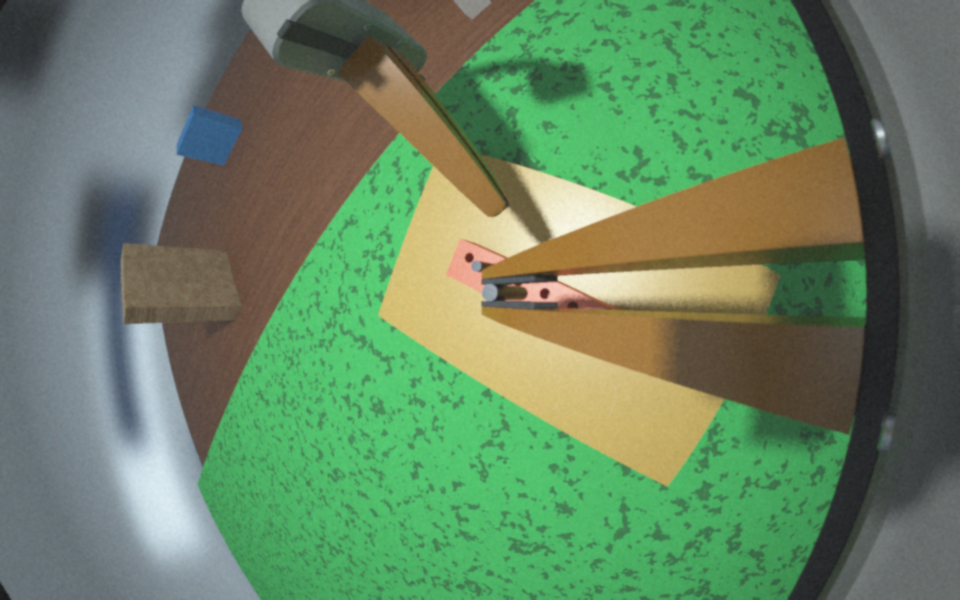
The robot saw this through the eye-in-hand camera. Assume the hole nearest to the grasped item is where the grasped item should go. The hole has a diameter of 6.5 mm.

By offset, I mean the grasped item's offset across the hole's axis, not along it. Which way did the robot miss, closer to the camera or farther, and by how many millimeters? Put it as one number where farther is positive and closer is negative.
-2 mm
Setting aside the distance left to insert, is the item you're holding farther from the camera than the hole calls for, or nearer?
Nearer
